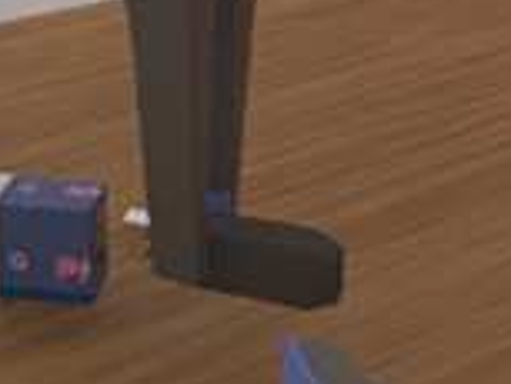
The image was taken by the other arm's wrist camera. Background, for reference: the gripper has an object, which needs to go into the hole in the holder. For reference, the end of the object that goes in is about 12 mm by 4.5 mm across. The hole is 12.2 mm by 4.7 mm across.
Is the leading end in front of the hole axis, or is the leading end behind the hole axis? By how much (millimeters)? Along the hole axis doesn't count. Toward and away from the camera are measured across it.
Can't tell exactly from this view: probably between 15 mm in front and 1 mm behind. I'd look again from closer, or from another side.
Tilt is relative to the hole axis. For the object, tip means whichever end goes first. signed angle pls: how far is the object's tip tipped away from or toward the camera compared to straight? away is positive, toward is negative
+12°
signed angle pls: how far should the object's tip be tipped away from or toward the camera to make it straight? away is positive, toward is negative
-12°
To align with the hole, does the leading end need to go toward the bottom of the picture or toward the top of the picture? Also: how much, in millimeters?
3 mm down
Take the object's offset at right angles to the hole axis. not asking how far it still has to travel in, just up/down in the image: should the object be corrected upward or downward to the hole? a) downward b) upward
a
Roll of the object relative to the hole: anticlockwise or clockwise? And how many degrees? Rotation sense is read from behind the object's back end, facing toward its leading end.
Hard to tell from this view: somewhere between 1 degree clockwise and 29 degrees anticlockwise. A closer look or another angle would help.
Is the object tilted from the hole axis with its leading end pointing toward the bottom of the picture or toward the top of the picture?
up
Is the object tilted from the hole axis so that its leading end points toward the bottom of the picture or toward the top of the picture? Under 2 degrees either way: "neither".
up
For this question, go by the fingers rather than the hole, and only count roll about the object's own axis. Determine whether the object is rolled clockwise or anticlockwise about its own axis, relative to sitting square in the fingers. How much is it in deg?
Unclear from this view: somewhere between 9 degrees anticlockwise and 40 degrees anticlockwise. I'd look again from closer, or from another side.
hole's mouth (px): [100, 244]
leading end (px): [129, 234]
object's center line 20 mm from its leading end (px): [211, 250]
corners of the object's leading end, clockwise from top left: [130, 207], [136, 249], [128, 260], [122, 219]
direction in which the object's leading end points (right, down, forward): [-0.85, -0.13, 0.50]
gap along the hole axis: 8 mm
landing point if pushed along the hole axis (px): [97, 232]
